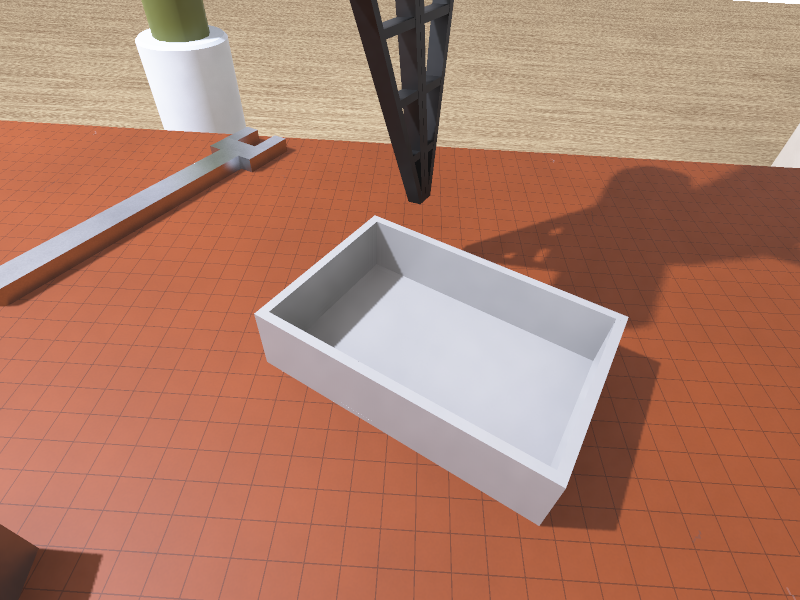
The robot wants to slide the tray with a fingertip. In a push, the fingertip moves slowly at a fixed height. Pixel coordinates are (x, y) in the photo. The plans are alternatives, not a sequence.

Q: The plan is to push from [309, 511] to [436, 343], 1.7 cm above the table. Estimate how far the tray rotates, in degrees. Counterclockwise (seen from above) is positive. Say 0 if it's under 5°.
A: 0

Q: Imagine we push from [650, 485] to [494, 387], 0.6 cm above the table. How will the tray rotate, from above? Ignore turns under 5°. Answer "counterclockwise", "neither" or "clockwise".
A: neither

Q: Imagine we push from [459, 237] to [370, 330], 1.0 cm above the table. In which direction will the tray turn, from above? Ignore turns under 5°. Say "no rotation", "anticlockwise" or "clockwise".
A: anticlockwise

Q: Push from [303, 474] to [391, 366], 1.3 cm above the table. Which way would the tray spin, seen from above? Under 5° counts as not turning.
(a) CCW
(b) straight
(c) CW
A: c

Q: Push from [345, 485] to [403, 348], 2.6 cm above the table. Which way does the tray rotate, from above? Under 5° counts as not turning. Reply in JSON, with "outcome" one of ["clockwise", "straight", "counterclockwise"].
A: {"outcome": "clockwise"}

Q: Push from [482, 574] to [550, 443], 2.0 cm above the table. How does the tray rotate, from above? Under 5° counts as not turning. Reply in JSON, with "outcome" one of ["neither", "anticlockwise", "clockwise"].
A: {"outcome": "anticlockwise"}

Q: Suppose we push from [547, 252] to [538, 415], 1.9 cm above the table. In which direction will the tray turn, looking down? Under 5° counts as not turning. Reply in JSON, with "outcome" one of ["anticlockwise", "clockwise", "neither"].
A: {"outcome": "clockwise"}

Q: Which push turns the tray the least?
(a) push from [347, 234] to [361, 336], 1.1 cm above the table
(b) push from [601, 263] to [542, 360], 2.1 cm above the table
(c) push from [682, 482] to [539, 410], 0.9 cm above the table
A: (c)

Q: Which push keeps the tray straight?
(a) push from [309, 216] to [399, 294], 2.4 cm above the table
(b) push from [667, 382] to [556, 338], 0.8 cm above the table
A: (a)

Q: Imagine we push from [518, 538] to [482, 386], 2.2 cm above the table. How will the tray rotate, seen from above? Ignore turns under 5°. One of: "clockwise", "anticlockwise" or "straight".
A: anticlockwise
